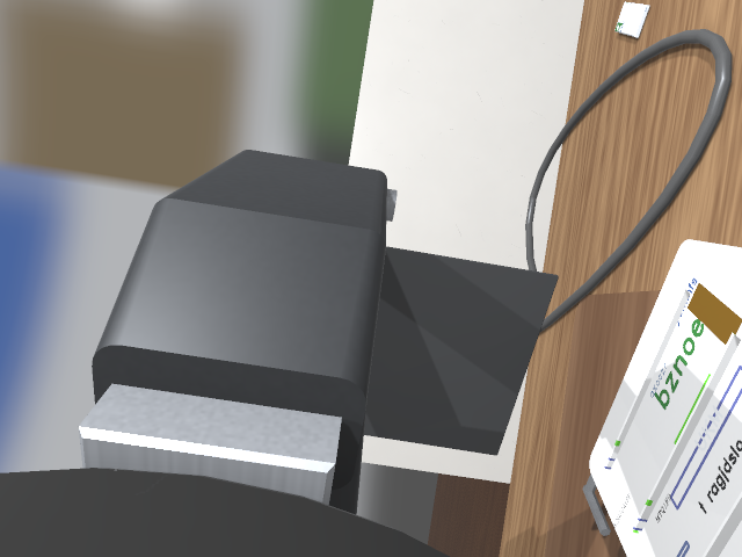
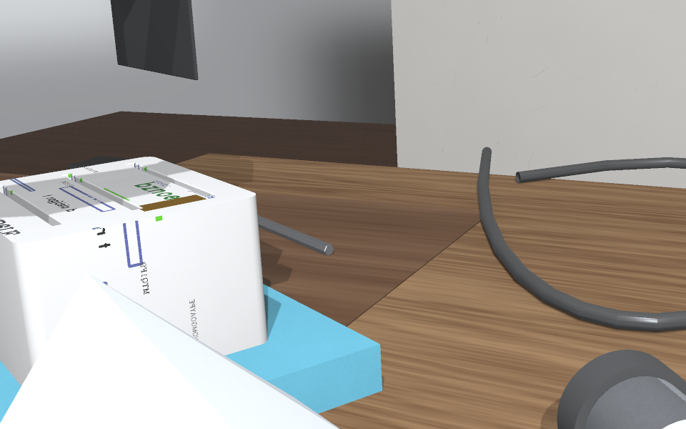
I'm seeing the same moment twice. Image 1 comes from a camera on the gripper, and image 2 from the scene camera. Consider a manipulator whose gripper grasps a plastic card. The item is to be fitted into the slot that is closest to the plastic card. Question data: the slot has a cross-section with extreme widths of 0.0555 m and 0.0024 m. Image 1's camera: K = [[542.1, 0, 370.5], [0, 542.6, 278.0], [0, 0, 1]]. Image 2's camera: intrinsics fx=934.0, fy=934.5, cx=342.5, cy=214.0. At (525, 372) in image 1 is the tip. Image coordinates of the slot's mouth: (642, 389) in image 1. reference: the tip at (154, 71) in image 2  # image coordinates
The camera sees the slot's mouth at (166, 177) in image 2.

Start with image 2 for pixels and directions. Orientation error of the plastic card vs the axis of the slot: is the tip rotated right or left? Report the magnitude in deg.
0°
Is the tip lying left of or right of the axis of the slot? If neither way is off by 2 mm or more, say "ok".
ok
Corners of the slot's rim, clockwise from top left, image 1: (684, 289), (689, 294), (607, 475), (604, 468)
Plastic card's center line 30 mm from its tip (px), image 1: (406, 353)
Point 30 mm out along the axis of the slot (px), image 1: (525, 372)
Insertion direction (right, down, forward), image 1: [0.99, 0.15, 0.03]
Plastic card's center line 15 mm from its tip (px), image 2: (149, 16)
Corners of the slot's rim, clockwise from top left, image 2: (126, 164), (134, 162), (213, 193), (205, 195)
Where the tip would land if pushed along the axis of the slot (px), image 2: (166, 177)
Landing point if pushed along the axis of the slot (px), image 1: (642, 390)
